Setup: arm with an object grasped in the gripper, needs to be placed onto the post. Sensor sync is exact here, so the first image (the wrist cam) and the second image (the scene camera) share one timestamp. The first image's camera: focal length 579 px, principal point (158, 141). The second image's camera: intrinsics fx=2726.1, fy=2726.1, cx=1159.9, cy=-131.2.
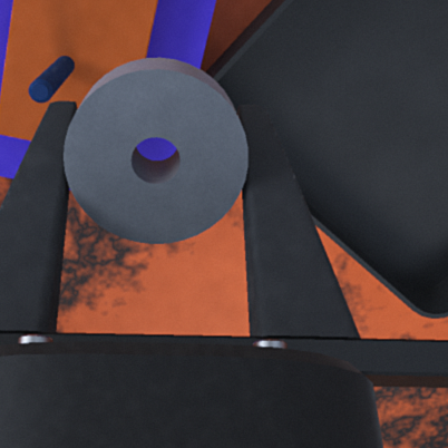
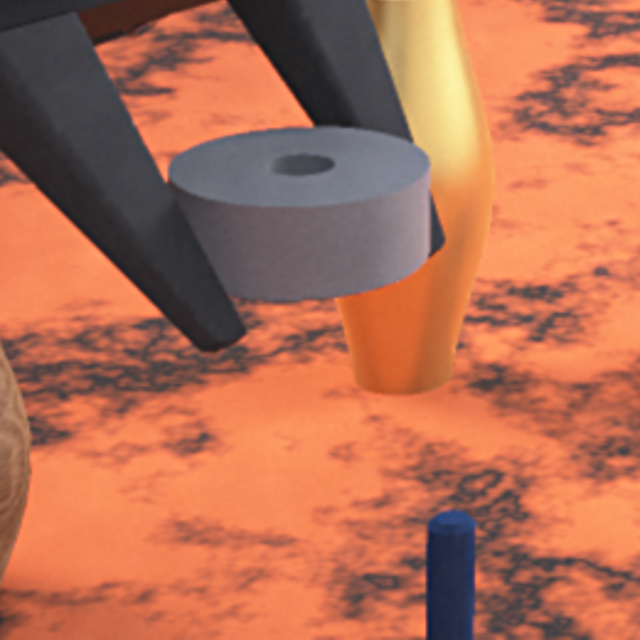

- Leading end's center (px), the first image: (156, 139)
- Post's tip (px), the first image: (39, 92)
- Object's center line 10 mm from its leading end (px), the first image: (156, 154)
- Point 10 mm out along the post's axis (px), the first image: (33, 99)
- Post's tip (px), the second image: (451, 517)
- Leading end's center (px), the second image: (300, 256)
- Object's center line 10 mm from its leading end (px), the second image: (300, 192)
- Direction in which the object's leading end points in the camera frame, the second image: [-0.07, 0.98, 0.21]
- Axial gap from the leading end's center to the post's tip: 58.6 mm
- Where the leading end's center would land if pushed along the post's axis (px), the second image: (300, 615)
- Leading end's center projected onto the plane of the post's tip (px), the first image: (157, 86)

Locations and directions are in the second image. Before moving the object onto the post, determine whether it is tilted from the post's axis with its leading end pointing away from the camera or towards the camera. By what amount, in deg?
Towards, 1°

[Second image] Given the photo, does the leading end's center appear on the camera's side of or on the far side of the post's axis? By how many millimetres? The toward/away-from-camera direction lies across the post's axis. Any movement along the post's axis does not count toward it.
Camera's side, 30.3 mm

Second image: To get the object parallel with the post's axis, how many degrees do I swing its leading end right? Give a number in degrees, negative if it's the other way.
0

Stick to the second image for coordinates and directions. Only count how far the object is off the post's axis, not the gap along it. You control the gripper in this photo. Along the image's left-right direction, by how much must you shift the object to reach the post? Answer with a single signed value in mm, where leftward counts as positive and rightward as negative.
-23.0 mm

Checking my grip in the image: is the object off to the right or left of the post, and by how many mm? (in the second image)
Left, 23.0 mm
